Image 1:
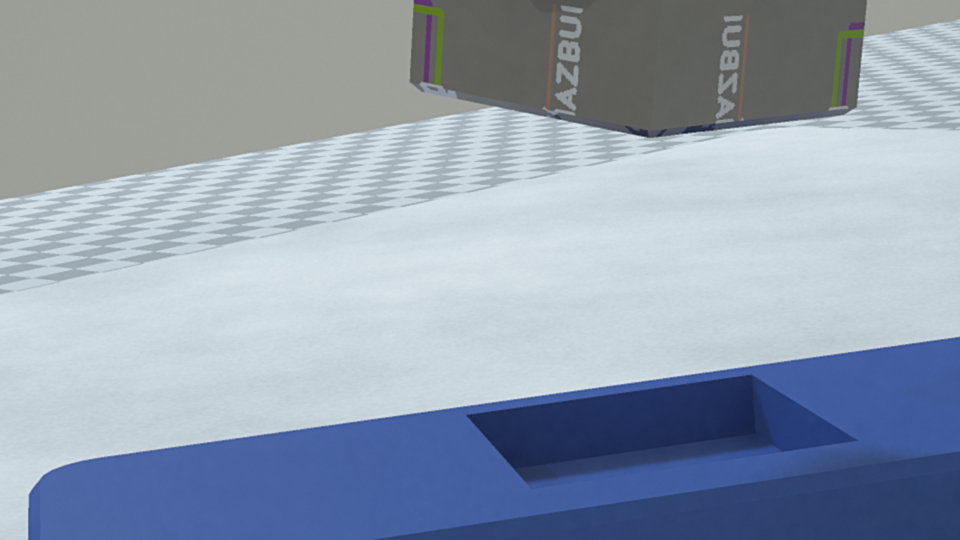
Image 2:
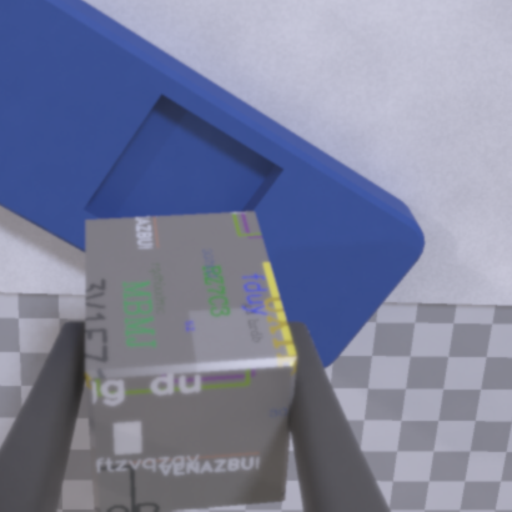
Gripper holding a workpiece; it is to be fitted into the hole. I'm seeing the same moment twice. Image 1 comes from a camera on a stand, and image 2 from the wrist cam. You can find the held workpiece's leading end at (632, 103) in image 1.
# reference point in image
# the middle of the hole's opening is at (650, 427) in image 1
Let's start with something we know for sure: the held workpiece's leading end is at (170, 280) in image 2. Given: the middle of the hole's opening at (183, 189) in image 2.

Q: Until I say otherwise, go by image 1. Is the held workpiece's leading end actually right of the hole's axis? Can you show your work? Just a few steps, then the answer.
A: Leading end at (632, 103), hole at (650, 427)
Gap along the axis ≈ 33.2 mm
Pushed straight in, it lands at (660, 438)
Its miss has a component of 9.2 px right
Scale that way ≈ 10.06 px/mm
Offset = 9.2 / 10.06 = 0.9 mm
Answer: Yes

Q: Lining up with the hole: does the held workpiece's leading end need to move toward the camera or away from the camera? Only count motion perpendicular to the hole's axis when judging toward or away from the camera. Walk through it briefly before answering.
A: Image 1: leading end at (632, 103), hole at (650, 427)
Image 2: leading end at (170, 280), hole at (183, 189)
Let g be the gap along the axis, d the offset away from image 1's camera, and s the offset to the right in image 1
s ≈ 0.9 mm
In image 1 it looks 31.0 mm out along the axis: 0.97 g + 0.25 d = 31.0
In image 2 it looks -3.3 mm across the axis (right is positive): 0.78 d + 0.63 s = -3.3
Solving: g = 33.2 mm, d = -5.0 mm
Answer: Away

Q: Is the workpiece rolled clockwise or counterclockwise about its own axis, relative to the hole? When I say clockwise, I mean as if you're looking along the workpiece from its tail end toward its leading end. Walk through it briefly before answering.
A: Across its leading end, its midline runs from (525, 82) to (751, 126)
Matched to the hole, that would run from (595, 81) to (675, 128)
So it's rolled about 34° counterclockwise
Answer: Counterclockwise

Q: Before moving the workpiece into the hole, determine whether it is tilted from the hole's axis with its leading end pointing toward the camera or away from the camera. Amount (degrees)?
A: 2 degrees away

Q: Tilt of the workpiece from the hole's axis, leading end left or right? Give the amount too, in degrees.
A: 9 degrees left

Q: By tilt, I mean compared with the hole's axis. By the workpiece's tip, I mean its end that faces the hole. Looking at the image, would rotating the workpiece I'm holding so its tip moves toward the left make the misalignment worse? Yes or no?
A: Yes

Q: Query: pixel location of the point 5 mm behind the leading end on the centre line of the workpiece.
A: (636, 51)

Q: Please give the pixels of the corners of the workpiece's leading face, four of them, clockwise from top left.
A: (421, 91), (619, 74), (843, 115), (649, 138)

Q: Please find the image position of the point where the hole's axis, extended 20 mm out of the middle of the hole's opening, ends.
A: (634, 231)

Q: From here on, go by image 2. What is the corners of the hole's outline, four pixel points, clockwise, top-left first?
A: (161, 93), (284, 169), (203, 277), (83, 209)

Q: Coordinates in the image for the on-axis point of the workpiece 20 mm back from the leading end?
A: (180, 353)

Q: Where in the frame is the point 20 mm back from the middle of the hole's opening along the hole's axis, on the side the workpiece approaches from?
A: (185, 229)

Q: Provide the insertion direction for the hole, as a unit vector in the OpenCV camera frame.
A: [-0.04, -0.35, 0.94]

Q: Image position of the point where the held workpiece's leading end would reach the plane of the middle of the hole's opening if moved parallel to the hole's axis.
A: (169, 206)
